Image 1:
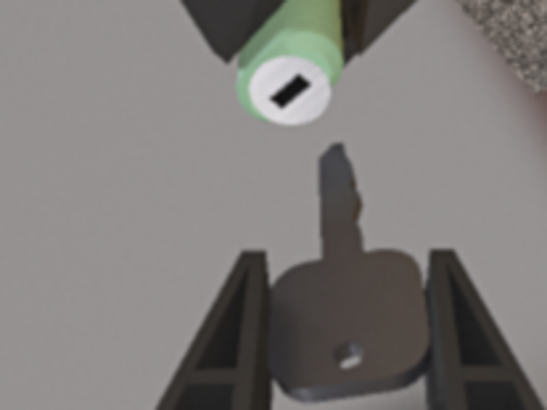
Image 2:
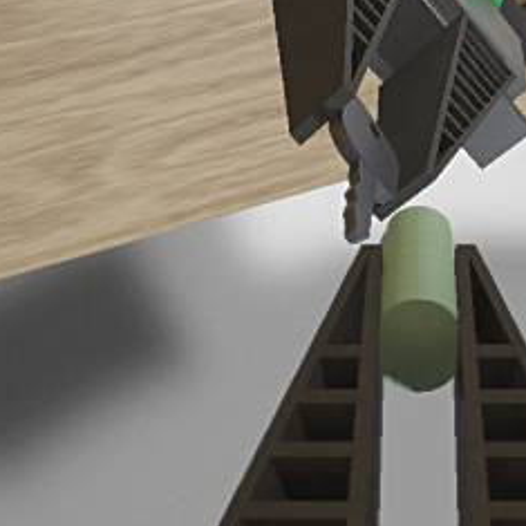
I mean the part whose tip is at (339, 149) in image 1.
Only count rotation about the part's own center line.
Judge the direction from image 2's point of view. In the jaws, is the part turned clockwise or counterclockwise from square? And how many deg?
11° clockwise
